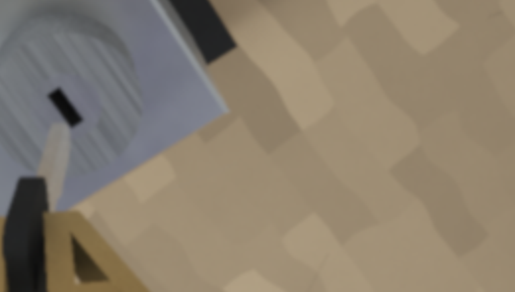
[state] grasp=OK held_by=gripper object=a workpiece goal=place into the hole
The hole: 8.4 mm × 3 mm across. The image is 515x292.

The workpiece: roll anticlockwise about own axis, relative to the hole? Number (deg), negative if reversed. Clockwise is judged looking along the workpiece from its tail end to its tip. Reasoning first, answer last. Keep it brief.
Across its tip, its midline runs from (56, 136) to (69, 135)
Matched to the hole, that would run from (57, 139) to (68, 132)
So it's rolled about 30° clockwise
Answer: -30
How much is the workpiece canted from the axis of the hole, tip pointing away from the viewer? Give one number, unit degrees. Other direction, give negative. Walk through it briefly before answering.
Tip at (62, 136)
30 mm back along its center line: (37, 228)
If it were straight, that would be at (71, 218)
The difference has a component of 7.8 px away from the viewer
At about 6.01 px/mm, that's 7.8 / 6.01 = 1.3 mm
Its tail end leans asin(1.3 / 30) = 2° that way, so its tip points toward the viewer
Answer: -2
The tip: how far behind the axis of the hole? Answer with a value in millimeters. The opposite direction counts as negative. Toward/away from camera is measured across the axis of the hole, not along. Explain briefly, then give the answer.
Tip at (62, 136), hole at (65, 107)
Gap along the axis ≈ 19.9 mm
Pushed straight in, it lands at (58, 94)
Its miss has a component of 14.5 px toward the viewer
Scale that way ≈ 4.92 px/mm
Offset = 14.5 / 4.92 = 2.9 mm
Answer: -2.9
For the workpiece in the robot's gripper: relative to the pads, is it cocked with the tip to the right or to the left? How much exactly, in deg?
10 degrees right
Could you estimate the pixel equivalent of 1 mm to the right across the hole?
5.3
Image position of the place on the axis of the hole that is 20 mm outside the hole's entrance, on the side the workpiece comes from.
(70, 151)
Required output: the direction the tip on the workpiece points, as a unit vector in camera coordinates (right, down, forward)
[0.15, -0.51, 0.85]
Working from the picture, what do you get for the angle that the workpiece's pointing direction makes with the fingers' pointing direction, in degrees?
10
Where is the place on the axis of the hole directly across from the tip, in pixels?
(70, 150)
